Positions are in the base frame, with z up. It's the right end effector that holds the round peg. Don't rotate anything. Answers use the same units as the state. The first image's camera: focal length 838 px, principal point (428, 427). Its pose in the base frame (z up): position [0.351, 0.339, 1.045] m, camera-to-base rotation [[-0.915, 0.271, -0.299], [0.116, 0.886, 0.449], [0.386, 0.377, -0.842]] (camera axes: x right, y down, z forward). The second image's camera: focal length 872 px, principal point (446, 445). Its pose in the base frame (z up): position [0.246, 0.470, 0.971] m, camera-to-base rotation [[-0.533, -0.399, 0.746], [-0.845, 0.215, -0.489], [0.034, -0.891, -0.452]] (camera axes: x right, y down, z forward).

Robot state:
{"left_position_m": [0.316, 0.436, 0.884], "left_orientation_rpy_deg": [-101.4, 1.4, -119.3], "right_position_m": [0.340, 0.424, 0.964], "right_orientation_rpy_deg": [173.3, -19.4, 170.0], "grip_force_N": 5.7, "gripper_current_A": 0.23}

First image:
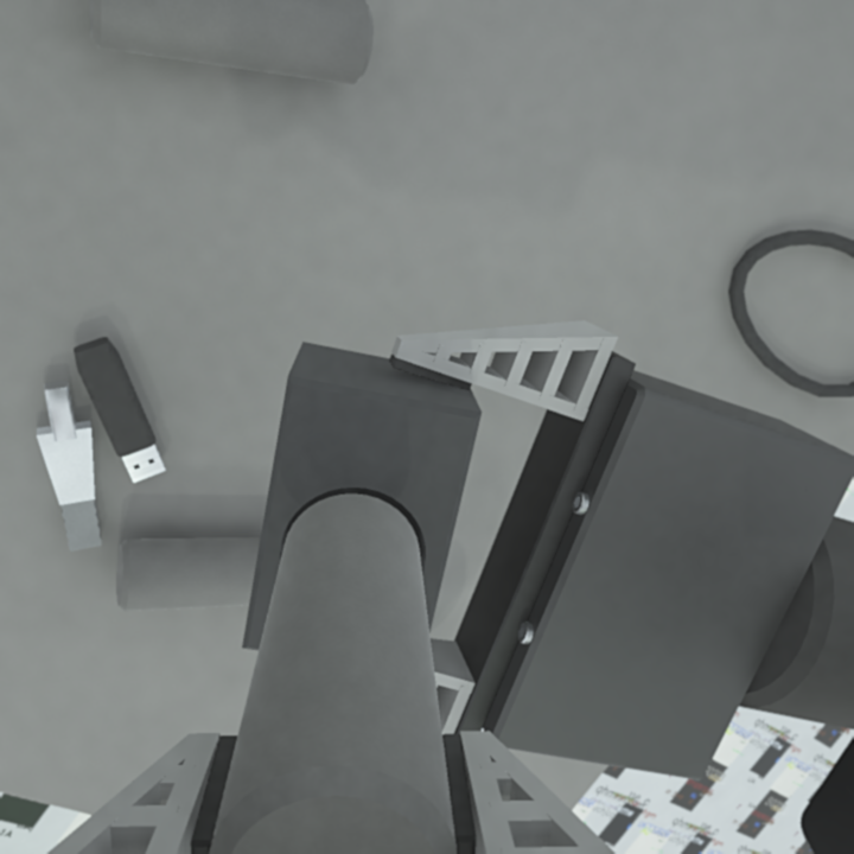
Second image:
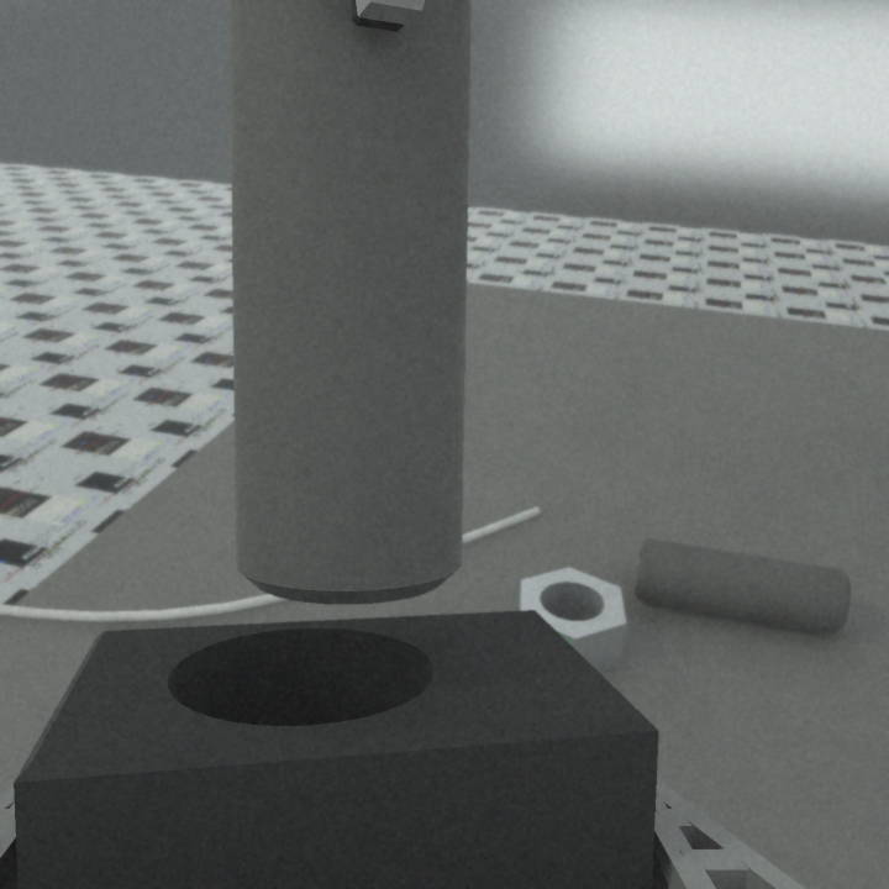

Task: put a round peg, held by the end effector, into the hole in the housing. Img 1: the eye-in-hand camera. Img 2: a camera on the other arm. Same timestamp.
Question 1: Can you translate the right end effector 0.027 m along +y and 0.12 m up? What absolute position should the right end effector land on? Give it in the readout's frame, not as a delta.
[0.340, 0.451, 1.084]

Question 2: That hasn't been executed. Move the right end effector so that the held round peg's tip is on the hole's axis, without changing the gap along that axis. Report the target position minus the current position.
[0.001, 0.005, 0.001]
